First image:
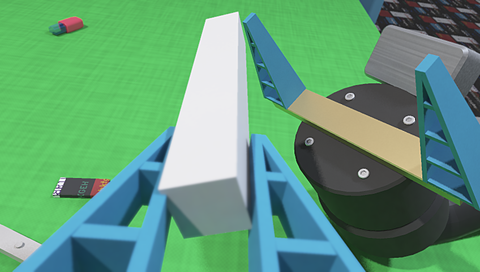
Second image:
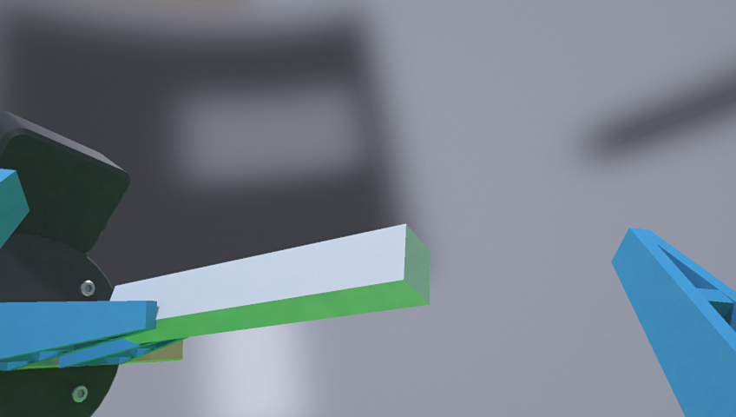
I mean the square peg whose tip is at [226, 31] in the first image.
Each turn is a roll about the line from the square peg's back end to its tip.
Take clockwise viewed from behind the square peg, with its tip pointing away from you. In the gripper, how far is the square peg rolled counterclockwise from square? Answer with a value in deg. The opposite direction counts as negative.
19
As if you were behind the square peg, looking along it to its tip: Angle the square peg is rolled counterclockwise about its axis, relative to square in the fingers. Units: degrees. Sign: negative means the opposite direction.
19
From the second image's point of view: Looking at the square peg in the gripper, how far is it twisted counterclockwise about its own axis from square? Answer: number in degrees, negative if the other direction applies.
-19
